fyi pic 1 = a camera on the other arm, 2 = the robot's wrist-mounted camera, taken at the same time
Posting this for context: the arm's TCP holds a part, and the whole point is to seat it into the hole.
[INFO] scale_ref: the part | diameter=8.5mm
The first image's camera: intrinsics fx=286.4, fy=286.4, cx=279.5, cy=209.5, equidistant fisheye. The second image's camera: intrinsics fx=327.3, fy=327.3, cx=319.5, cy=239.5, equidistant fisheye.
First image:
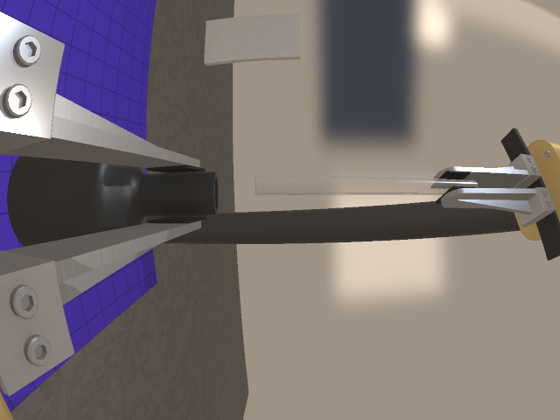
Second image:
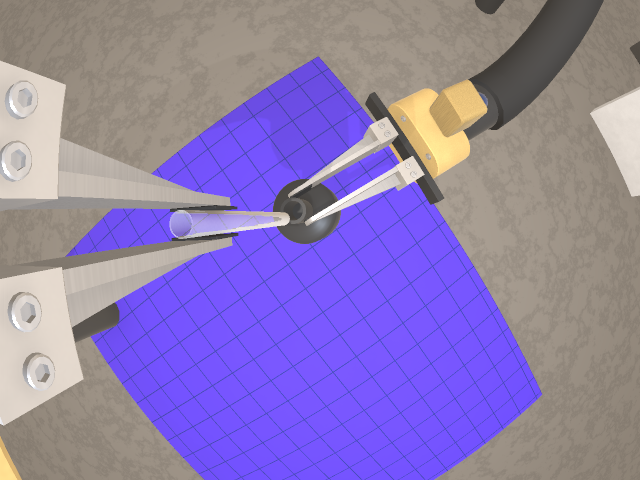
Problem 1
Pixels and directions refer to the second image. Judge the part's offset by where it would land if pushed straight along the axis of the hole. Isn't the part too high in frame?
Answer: No
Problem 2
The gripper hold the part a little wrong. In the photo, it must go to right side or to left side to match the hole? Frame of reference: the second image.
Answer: Right side
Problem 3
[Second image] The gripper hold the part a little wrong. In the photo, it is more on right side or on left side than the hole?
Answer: Left side
